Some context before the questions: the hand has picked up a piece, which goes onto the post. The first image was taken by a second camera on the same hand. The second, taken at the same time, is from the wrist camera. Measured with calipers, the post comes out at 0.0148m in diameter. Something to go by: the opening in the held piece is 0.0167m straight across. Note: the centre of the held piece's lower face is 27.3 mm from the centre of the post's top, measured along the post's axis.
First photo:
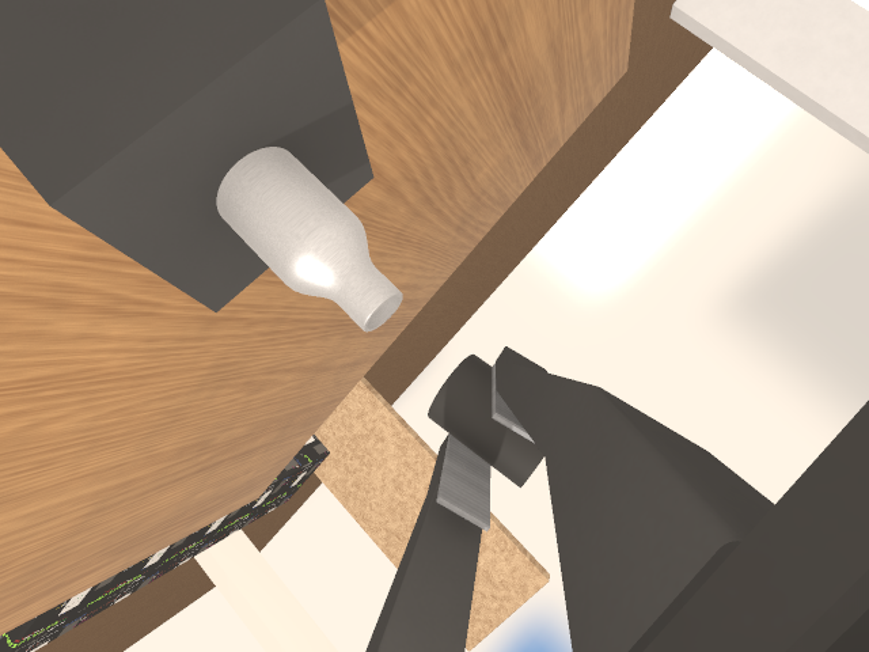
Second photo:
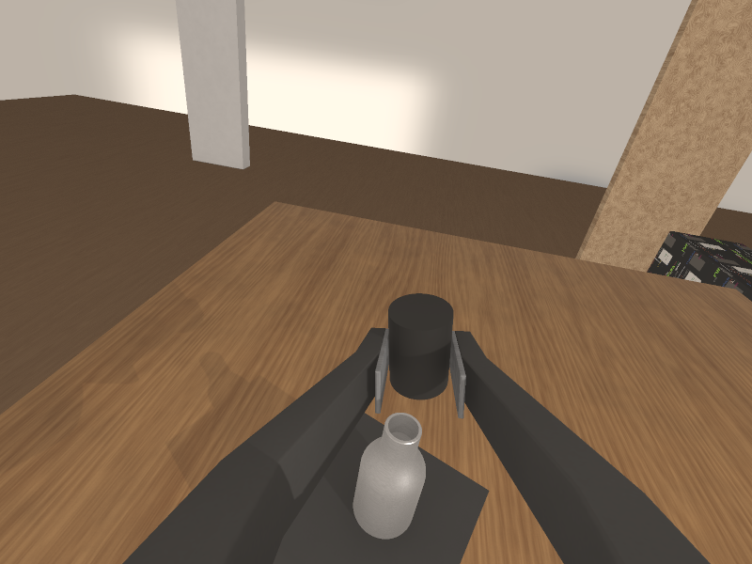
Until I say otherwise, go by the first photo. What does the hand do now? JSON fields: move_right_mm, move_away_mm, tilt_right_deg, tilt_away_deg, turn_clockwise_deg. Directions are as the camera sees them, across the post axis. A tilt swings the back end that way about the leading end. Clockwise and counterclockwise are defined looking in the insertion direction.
{"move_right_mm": 0.9, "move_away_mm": 0.5, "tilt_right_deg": -9, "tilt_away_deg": 4, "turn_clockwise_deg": 0}
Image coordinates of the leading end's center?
(451, 385)
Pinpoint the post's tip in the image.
(383, 313)
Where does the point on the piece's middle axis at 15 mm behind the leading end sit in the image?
(498, 420)
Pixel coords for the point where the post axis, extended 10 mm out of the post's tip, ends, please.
(408, 338)
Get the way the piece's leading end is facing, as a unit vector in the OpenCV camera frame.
[-0.79, -0.55, 0.27]
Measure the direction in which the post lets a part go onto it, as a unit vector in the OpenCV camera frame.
[-0.70, -0.68, 0.22]
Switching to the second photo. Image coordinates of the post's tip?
(403, 427)
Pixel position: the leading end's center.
(418, 378)
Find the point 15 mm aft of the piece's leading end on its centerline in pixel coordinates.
(419, 344)
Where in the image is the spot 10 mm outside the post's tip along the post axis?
(408, 409)
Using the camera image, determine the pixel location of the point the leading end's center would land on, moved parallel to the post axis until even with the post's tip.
(405, 429)
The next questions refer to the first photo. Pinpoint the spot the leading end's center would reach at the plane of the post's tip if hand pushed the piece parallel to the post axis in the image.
(381, 315)
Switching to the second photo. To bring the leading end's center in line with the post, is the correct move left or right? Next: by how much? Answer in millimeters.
0.8 mm left
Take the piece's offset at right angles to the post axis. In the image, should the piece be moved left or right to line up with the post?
Left
